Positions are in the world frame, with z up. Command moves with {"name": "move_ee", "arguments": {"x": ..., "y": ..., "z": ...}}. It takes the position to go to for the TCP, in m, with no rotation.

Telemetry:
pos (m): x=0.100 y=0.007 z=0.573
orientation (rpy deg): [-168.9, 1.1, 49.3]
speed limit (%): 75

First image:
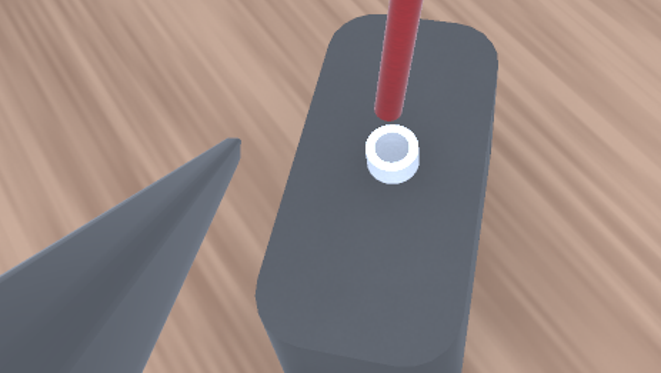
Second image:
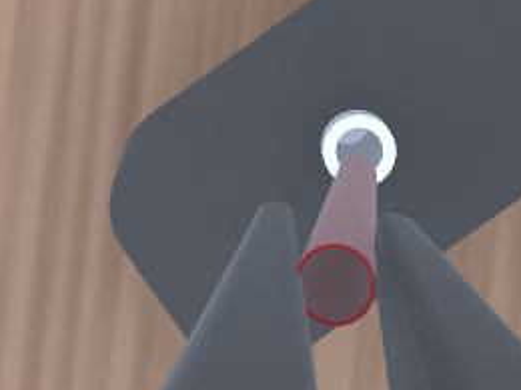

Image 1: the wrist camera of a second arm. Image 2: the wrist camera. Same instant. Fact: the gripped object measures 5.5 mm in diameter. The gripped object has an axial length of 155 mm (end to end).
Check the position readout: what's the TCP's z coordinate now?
0.573
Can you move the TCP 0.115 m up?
{"name": "move_ee", "arguments": {"x": 0.100, "y": 0.007, "z": 0.688}}
